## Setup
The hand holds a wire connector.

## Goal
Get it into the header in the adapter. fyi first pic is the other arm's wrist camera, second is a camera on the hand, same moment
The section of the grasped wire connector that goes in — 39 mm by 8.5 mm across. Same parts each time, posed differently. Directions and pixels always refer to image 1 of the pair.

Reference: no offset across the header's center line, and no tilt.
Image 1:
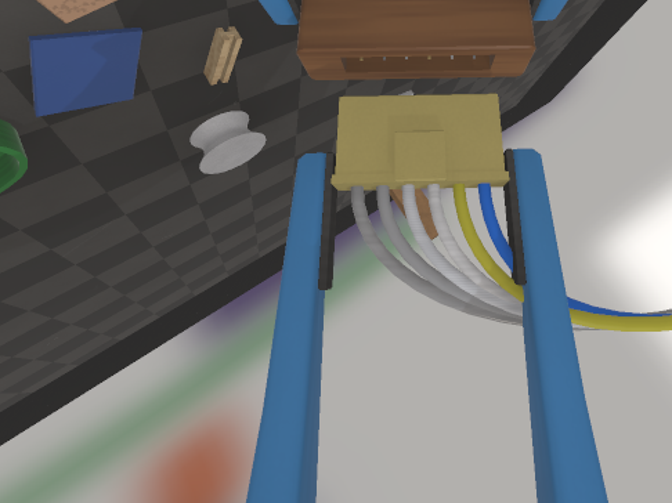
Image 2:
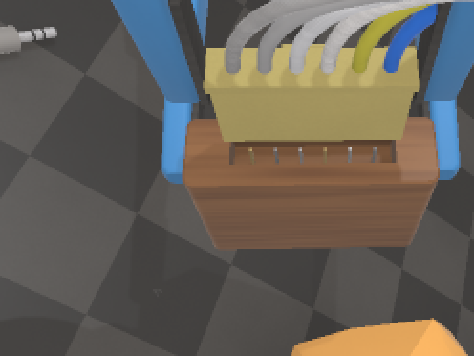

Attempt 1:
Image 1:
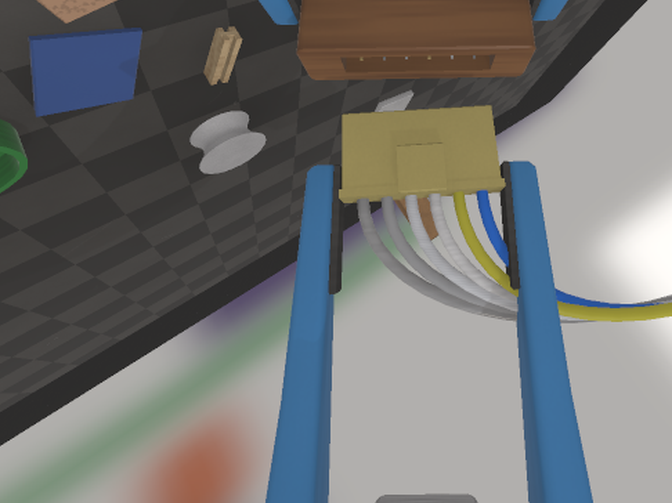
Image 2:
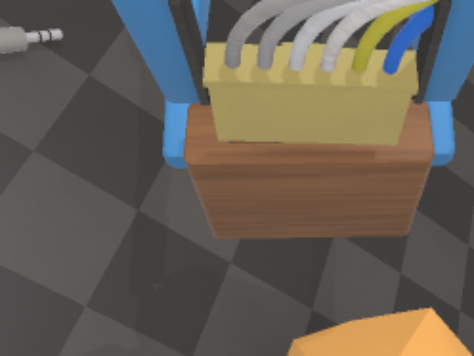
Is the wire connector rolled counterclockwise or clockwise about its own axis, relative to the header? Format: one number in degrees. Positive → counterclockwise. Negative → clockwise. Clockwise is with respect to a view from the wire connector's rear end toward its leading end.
-0.7

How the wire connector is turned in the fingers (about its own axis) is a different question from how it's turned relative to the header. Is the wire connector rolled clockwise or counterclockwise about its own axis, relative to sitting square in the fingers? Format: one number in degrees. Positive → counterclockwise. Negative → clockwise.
-0.7

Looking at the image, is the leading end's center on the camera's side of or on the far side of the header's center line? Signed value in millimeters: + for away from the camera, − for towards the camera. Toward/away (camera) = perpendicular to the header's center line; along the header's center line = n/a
7.5

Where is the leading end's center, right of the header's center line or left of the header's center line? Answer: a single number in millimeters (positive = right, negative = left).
-0.6
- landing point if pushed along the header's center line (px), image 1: (416, 75)

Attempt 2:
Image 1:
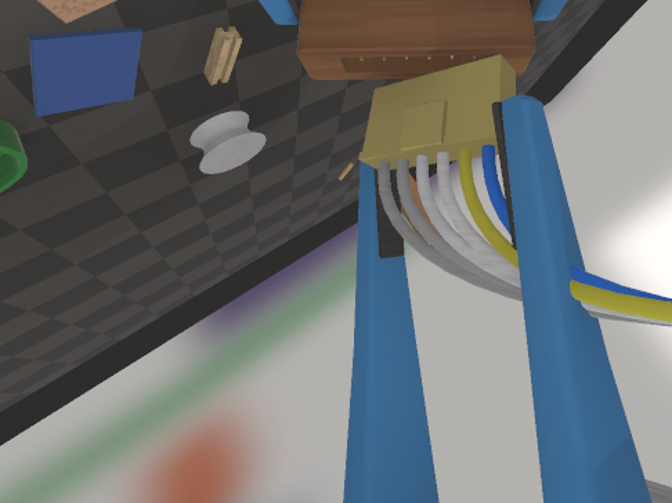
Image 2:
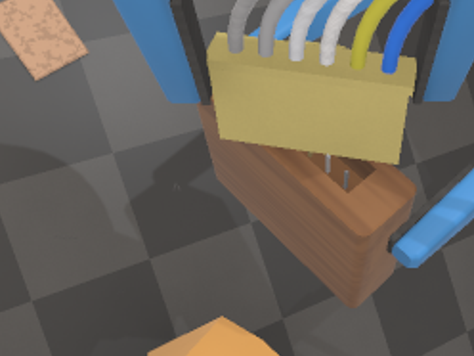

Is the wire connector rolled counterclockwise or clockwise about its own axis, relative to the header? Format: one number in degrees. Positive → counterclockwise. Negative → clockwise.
35.2

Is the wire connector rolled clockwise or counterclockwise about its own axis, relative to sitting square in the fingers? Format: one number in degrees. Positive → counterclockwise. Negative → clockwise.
-12.1

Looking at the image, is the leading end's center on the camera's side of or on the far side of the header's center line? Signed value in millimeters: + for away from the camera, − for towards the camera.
2.3

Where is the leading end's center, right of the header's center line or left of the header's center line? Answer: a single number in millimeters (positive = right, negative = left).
5.9
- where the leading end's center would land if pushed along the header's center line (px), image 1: (440, 67)

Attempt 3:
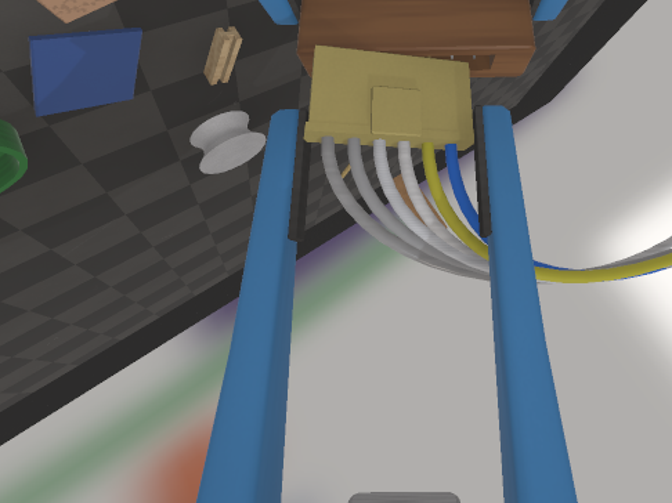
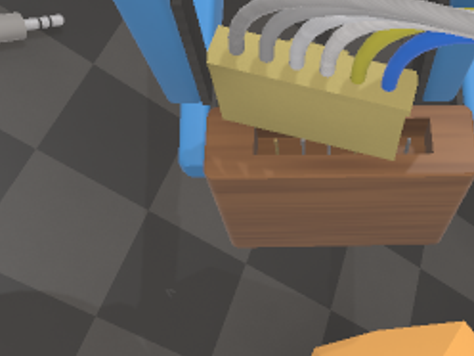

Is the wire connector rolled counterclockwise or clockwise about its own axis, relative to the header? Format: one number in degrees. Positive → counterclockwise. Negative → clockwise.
-16.2

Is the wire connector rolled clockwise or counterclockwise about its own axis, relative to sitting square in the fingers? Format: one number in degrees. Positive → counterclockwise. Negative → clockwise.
-16.2

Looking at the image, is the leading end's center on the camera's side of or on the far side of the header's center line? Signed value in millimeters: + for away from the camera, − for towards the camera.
-2.7

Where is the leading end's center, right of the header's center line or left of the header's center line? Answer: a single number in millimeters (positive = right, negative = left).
-6.8
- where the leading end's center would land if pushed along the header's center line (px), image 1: (391, 59)
